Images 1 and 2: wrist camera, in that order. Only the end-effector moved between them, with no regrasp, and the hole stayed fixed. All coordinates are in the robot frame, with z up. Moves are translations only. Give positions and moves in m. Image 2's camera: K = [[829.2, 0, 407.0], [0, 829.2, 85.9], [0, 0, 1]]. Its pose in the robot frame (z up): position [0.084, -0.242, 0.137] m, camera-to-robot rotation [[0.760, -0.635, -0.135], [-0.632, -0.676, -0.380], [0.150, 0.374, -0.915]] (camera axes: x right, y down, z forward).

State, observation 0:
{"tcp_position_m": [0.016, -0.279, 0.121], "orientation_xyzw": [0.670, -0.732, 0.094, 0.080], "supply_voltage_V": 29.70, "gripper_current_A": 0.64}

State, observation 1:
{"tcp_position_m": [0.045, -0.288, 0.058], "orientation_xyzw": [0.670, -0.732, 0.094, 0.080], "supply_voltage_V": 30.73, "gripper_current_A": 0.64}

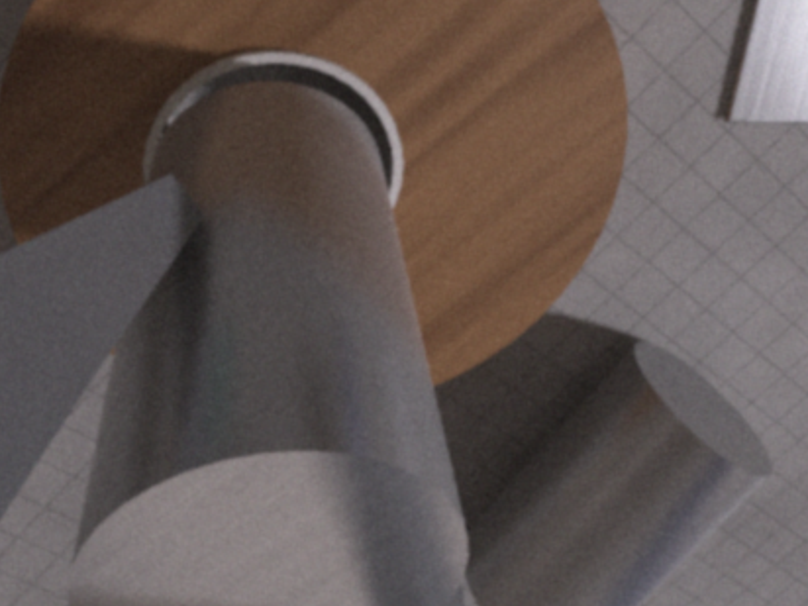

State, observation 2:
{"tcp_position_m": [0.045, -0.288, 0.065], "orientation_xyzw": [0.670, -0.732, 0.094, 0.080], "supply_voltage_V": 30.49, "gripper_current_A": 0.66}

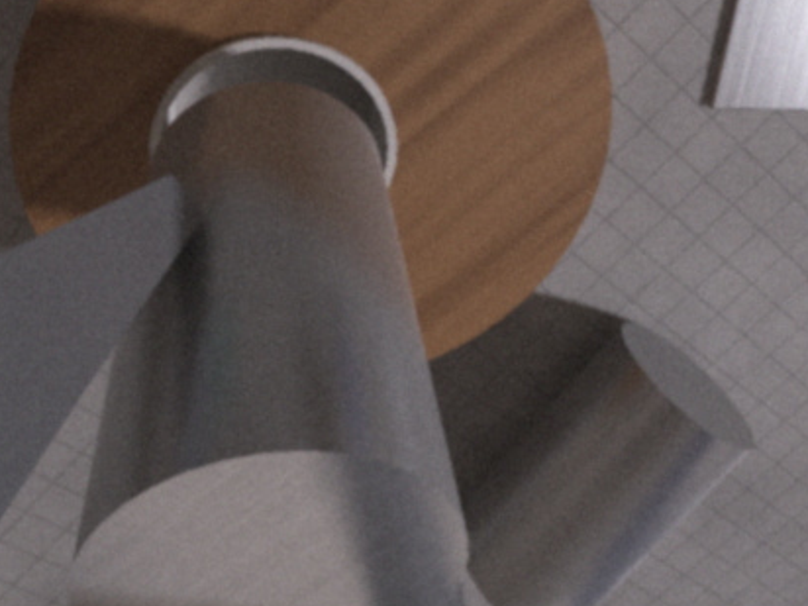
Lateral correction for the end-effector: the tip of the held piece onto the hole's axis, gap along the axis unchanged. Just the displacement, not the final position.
[0.001, -0.001, 0.000]
